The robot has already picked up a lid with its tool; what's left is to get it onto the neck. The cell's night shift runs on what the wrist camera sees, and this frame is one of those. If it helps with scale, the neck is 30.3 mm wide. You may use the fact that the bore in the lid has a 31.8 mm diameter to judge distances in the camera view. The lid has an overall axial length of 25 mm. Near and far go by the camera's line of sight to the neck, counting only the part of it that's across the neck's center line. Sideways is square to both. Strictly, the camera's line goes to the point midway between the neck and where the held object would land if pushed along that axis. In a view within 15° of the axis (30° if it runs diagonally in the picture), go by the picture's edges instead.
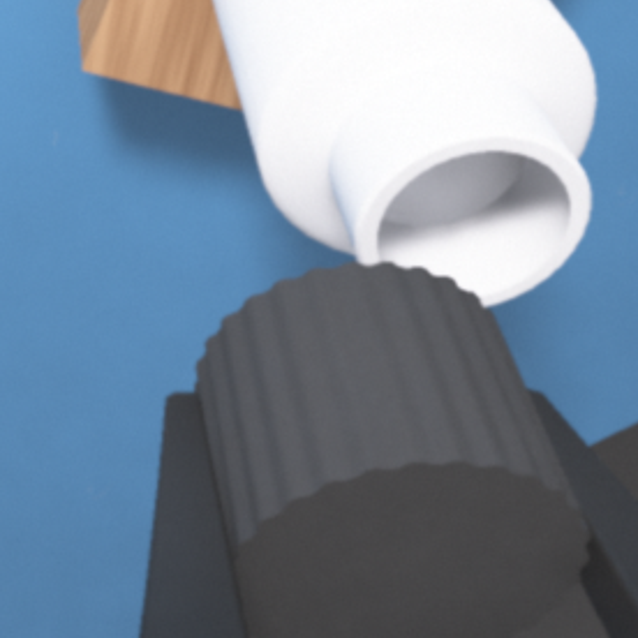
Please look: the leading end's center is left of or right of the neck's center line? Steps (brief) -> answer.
Leading end at (347, 372), neck at (473, 227)
Gap along the axis ≈ 17.4 mm
Pushed straight on, it lands at (315, 268)
Its miss has a component of 162.1 px left
Scale that way ≈ 7.88 px/mm
Offset = 162.1 / 7.88 = 20.6 mm
=> Left
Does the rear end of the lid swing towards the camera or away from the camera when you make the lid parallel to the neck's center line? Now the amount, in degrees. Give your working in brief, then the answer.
Leading end at (347, 372)
20 mm back along its center line: (392, 527)
If it were straight, that would be at (394, 523)
The difference has a component of 3.3 px away from the camera
At about 6.07 px/mm, that's 3.3 / 6.07 = 0.5 mm
Its rear end leans asin(0.5 / 20) = 1° that way, so its leading end points towards the camera
=> 1° towards
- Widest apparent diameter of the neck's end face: 233 px
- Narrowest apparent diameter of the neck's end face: 164 px
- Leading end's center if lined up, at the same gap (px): (523, 329)
